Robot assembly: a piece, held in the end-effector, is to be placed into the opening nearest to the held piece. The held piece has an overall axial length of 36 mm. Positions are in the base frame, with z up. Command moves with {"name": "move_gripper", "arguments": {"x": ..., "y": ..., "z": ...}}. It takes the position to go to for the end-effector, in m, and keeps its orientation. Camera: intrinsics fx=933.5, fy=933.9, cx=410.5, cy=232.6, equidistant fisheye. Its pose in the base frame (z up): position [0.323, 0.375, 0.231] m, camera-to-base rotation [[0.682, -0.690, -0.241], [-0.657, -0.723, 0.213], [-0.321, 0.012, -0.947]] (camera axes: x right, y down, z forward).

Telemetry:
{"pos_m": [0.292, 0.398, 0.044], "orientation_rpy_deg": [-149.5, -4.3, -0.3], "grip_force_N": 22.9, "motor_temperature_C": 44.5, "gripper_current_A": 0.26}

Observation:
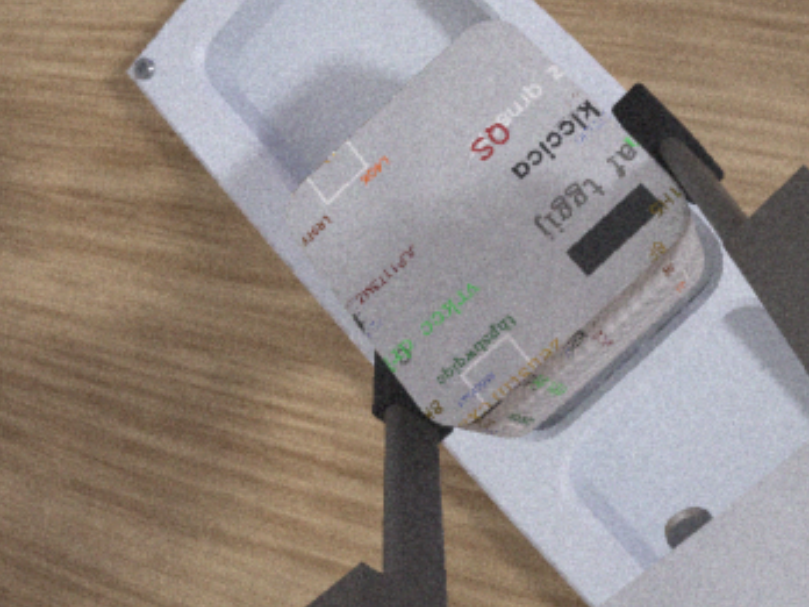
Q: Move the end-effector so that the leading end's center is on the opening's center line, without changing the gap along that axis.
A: {"name": "move_gripper", "arguments": {"x": 0.292, "y": 0.398, "z": 0.044}}
